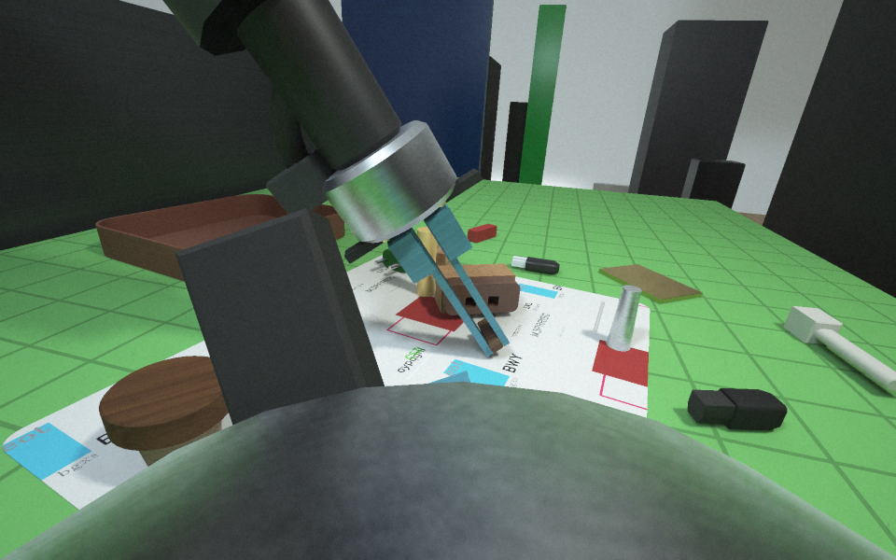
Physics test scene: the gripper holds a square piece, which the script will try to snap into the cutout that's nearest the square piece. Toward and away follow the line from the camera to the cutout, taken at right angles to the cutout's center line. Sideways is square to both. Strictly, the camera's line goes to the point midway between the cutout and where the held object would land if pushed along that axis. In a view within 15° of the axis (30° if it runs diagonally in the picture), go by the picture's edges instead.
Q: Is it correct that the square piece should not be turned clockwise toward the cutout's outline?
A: No
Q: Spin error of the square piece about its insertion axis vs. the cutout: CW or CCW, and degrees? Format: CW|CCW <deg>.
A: CCW 33
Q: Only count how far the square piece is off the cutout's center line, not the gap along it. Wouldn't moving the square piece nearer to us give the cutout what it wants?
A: Yes
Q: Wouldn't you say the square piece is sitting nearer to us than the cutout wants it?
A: No
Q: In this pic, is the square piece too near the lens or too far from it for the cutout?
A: Too far
